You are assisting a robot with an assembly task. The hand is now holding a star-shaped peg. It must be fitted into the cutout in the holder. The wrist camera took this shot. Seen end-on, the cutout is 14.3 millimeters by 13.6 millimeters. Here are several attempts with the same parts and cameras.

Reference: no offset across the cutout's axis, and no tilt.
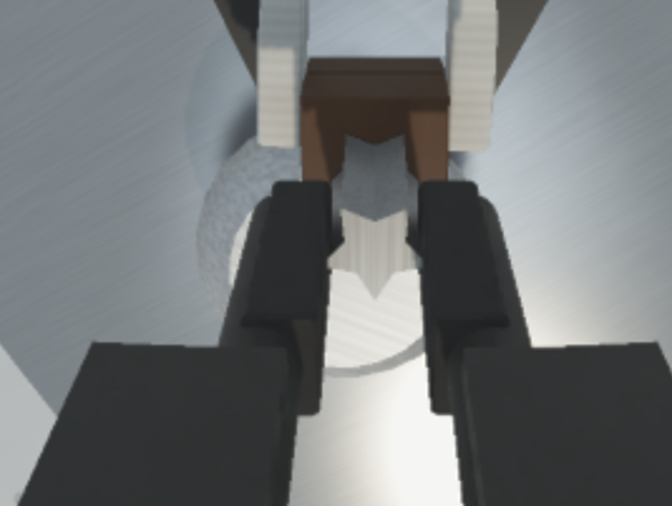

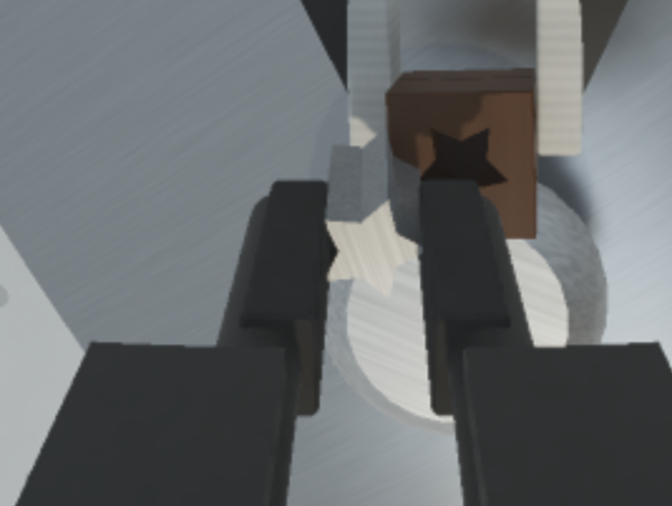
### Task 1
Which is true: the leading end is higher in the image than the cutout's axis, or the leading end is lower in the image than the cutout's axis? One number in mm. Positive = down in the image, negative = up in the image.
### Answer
0.6
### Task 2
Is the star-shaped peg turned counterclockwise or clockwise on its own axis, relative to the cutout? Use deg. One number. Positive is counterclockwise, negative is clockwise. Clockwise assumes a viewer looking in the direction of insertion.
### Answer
15

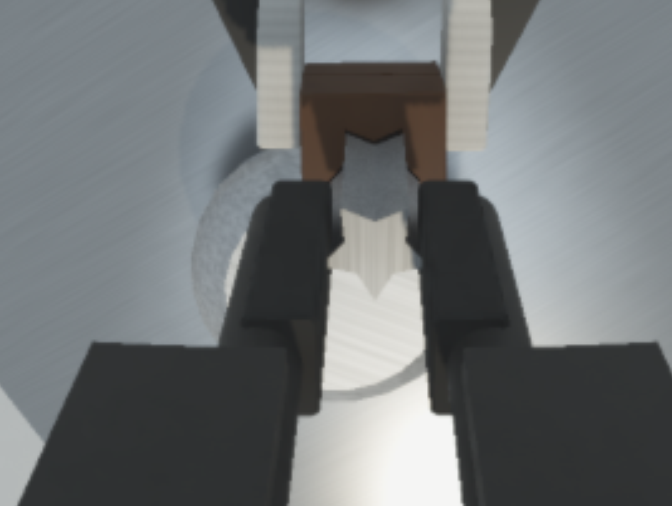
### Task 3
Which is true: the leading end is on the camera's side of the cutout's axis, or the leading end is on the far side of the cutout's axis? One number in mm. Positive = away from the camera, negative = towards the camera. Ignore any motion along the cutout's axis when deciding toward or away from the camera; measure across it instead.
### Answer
0.0
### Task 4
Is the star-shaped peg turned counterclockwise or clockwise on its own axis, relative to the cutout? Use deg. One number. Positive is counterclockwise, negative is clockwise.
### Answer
-1

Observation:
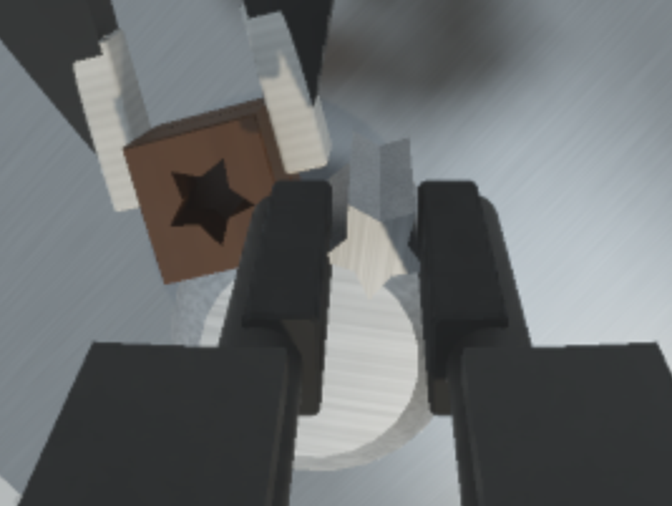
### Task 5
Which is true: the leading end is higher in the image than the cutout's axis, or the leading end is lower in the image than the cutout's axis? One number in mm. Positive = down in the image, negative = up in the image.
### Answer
-5.7
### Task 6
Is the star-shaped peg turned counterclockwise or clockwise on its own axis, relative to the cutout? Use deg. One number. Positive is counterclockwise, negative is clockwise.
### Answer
-23
